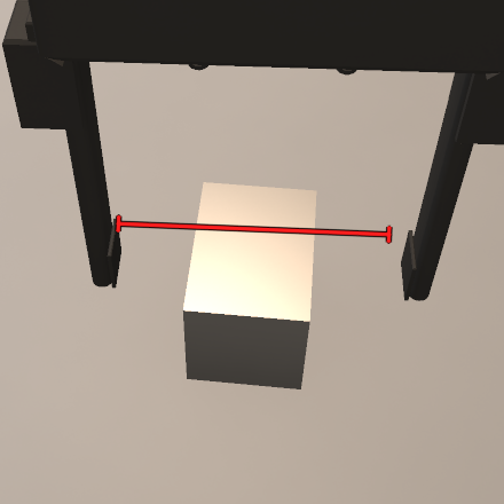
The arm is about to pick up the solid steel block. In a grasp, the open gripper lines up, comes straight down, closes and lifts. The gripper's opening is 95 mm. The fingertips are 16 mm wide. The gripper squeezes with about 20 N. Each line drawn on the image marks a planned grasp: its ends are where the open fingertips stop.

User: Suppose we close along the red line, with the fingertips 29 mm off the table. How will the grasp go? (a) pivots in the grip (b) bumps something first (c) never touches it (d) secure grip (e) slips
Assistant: d
